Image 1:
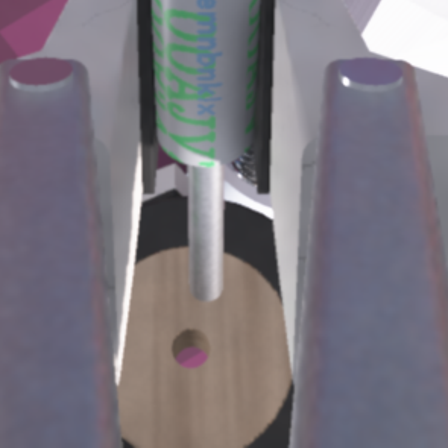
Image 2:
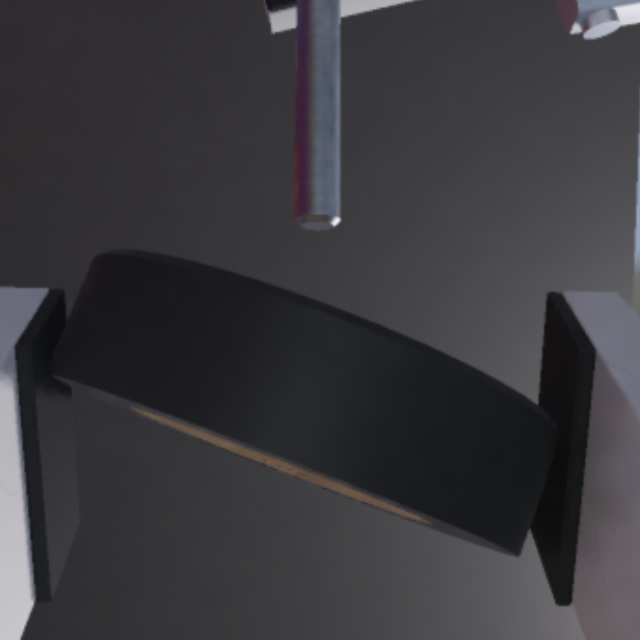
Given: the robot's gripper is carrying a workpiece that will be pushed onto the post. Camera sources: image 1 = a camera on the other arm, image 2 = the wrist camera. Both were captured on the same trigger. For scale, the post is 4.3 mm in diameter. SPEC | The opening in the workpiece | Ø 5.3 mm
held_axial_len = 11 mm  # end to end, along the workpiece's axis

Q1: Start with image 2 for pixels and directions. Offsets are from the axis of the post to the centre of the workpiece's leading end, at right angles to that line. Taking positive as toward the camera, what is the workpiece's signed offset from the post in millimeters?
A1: +2.1 mm
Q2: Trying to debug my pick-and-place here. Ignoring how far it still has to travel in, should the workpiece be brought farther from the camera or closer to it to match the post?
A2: Farther
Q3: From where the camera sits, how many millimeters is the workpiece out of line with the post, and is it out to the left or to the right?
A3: 0.9 mm, to the right
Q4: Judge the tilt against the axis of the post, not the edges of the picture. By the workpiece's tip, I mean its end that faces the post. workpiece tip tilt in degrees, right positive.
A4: 21
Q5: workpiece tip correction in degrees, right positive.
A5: -21
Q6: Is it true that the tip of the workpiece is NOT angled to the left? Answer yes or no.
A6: yes
